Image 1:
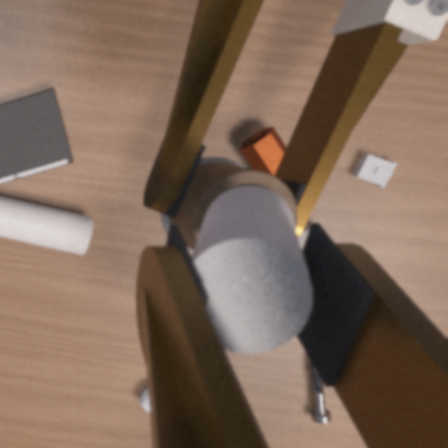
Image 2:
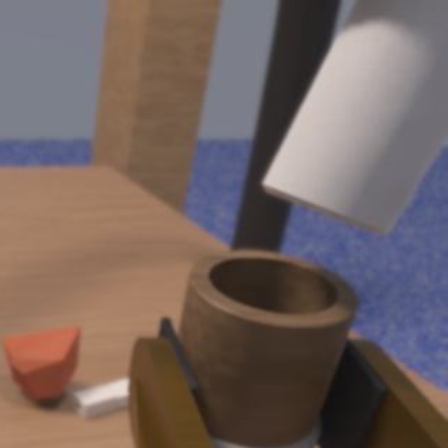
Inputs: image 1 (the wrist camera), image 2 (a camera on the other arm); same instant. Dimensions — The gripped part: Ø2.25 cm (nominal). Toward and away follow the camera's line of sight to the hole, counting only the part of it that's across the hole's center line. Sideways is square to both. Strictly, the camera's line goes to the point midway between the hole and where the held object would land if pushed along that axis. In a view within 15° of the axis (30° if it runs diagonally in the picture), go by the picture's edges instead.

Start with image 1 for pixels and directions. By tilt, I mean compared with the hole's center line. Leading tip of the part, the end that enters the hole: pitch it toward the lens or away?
Toward the lens
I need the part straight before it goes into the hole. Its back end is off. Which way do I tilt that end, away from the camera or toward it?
Away from the camera.
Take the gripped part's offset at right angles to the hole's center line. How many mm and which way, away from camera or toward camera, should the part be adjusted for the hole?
5 mm away from the camera.
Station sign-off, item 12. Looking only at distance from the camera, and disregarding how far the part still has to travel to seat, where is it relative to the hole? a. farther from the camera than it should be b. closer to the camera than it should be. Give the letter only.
b
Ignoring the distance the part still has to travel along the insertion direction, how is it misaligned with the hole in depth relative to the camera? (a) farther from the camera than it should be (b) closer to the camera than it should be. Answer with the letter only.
b
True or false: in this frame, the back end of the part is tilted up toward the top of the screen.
False
